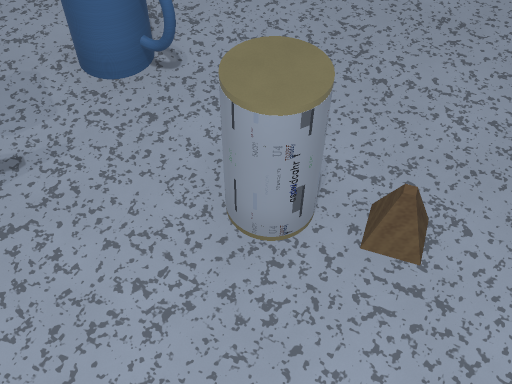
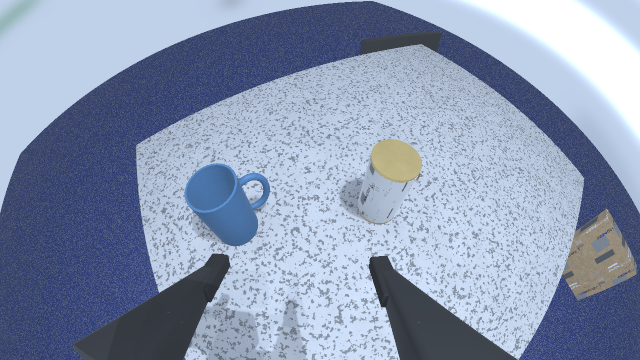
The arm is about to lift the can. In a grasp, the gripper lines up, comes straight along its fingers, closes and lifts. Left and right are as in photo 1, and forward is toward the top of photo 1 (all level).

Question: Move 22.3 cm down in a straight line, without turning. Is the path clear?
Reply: No
